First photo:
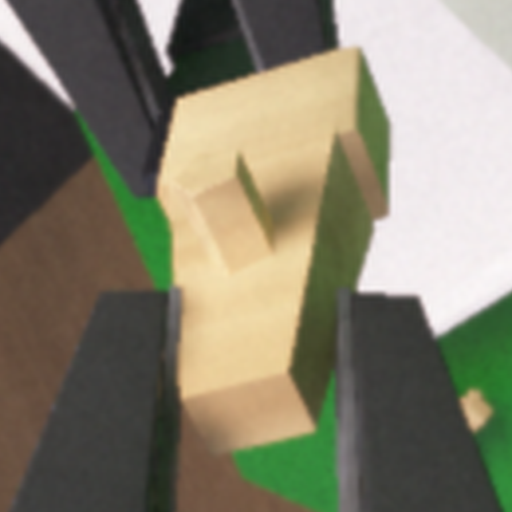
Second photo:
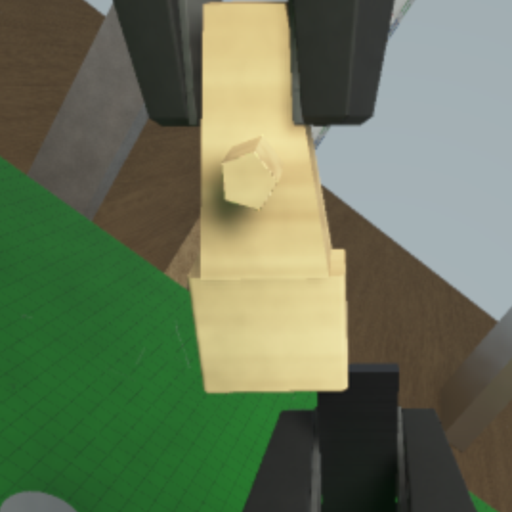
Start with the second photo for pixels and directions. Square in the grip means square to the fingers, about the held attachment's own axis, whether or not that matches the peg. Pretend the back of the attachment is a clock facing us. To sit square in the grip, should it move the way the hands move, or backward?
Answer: It should move the way the hands move, 22°.
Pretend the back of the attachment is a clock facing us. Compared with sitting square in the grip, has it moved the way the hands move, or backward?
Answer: It has moved backward, 22°.
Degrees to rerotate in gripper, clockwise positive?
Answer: +22°
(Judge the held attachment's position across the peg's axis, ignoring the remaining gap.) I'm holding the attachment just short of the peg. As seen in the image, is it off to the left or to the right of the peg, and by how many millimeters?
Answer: To the left, 9.0 mm
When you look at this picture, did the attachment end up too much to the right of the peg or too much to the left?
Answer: left
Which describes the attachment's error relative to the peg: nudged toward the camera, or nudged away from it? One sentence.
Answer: It's nudged toward the camera.
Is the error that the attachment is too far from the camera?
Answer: No
